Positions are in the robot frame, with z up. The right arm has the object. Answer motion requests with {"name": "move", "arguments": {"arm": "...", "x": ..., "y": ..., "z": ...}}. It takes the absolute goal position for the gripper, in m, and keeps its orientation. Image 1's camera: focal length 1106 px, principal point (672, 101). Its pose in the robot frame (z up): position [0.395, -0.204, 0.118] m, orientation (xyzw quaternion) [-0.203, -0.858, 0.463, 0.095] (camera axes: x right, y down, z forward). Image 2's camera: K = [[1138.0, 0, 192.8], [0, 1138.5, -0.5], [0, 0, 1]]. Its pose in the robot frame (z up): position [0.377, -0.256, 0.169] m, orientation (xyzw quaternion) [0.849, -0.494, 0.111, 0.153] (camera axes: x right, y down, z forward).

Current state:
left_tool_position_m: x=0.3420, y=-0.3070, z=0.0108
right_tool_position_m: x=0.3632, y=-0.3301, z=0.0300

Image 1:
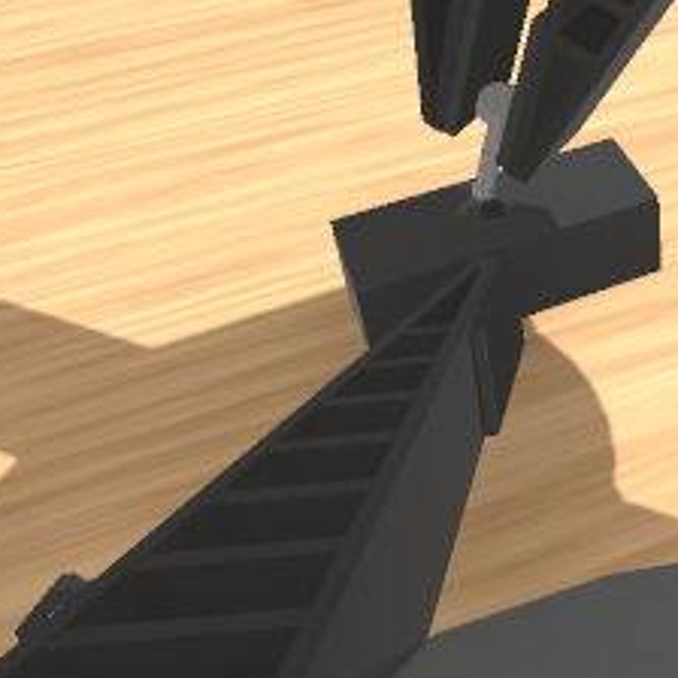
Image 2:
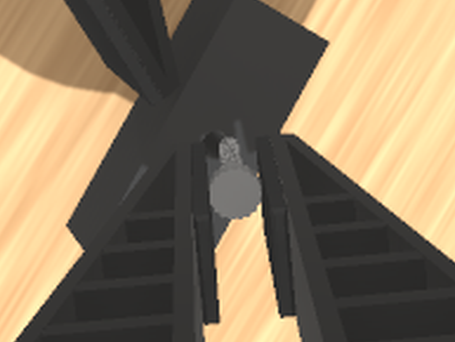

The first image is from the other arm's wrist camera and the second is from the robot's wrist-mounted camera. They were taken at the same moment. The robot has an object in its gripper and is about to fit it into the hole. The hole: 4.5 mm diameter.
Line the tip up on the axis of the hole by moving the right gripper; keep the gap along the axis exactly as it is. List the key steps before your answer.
Now at x=0.3632, y=-0.3301, z=0.0300
Move by x=-0.0010, y=0.0007, z=0.0000
x: 0.3632 - 0.0010 = 0.3622
y: -0.3301 + 0.0007 = -0.3294
z: 0.0300 + 0.0000 = 0.0300
Answer: {"name": "move", "arguments": {"arm": "right", "x": 0.3622, "y": -0.3294, "z": 0.0300}}
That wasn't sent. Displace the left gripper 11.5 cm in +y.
{"name": "move", "arguments": {"arm": "left", "x": 0.3420, "y": -0.1920, "z": 0.0108}}
